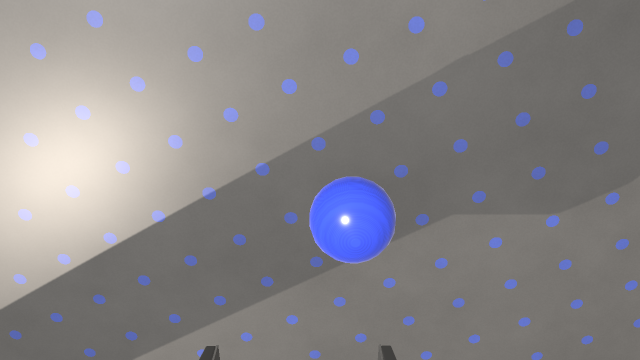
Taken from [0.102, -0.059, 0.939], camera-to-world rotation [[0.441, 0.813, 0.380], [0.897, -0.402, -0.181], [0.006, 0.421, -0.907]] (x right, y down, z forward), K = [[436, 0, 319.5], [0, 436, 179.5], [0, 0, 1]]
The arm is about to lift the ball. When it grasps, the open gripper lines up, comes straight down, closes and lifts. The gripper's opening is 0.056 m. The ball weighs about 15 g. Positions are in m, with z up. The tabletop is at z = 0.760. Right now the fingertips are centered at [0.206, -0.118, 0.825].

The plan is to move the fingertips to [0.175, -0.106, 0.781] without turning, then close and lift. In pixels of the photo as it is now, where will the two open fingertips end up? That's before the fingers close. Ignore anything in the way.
[226, 208] and [362, 208]

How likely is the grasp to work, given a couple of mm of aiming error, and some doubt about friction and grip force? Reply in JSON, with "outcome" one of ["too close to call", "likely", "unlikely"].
{"outcome": "unlikely"}
